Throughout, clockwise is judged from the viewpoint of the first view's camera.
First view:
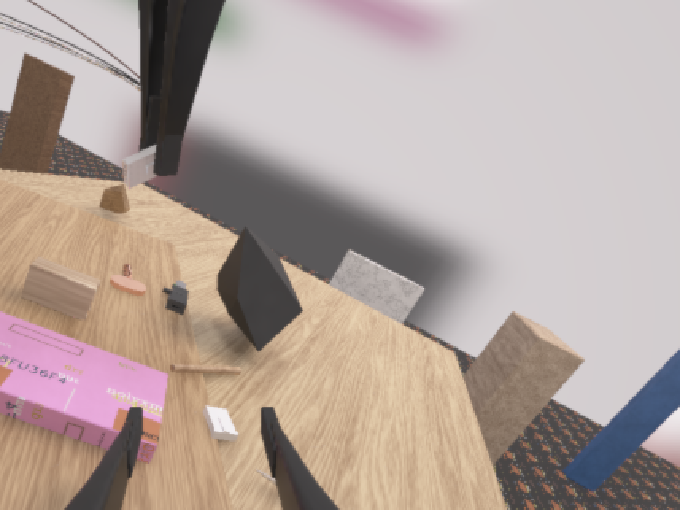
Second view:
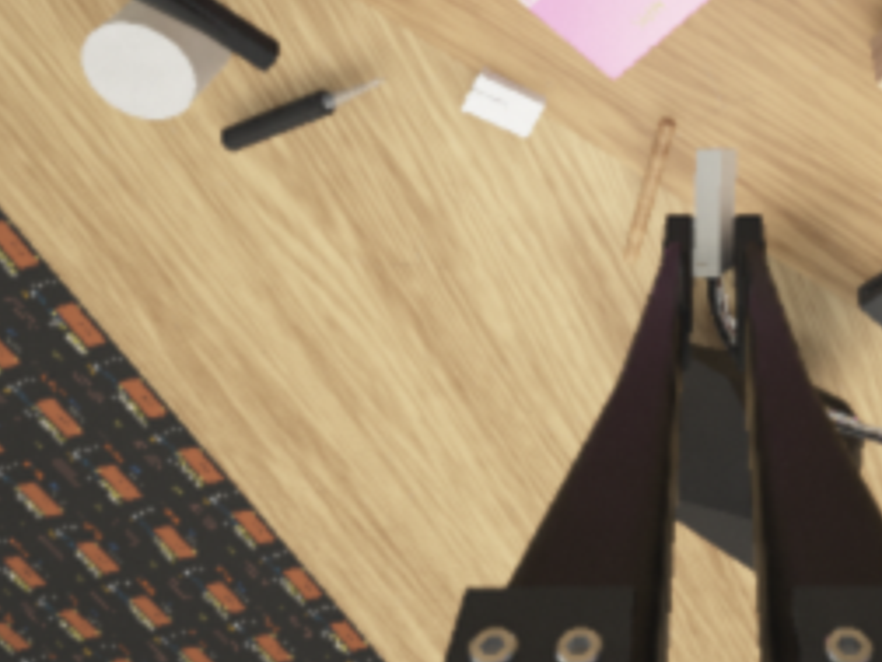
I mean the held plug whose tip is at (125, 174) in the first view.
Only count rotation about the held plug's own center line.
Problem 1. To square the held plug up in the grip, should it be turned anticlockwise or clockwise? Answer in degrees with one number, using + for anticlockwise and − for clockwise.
13
